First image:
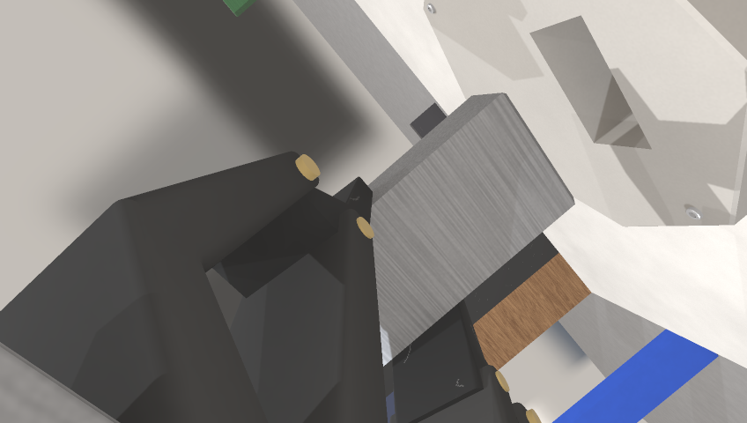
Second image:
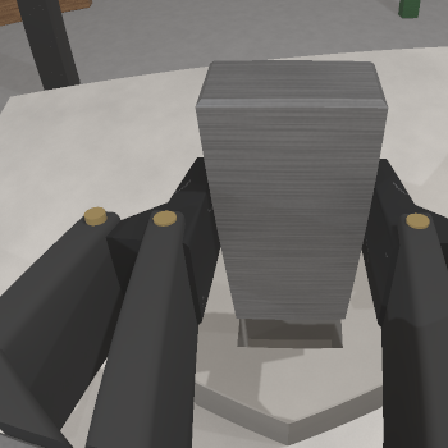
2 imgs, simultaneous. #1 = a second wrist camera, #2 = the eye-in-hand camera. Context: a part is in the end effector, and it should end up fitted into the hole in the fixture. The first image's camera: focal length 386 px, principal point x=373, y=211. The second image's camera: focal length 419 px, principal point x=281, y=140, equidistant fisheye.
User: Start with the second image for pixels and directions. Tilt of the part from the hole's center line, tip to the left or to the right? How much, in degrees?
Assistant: 0°
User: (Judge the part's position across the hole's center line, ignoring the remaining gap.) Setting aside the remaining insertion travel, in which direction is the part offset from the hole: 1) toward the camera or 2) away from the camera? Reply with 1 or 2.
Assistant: 1
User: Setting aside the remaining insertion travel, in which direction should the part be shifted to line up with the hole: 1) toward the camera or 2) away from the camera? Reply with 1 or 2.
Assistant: 2
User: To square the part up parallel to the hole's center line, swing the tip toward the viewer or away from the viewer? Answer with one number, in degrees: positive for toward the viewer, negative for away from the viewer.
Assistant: 0
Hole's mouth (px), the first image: x=588, y=89
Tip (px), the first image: x=525, y=145
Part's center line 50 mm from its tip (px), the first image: x=390, y=261
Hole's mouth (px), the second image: x=290, y=324
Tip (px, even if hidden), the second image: x=291, y=299
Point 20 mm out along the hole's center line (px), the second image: x=290, y=301
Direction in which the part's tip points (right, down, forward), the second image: [0.01, 0.78, 0.63]
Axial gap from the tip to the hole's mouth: 24.4 mm
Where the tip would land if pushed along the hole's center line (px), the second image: x=290, y=327
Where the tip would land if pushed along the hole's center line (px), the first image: x=592, y=88
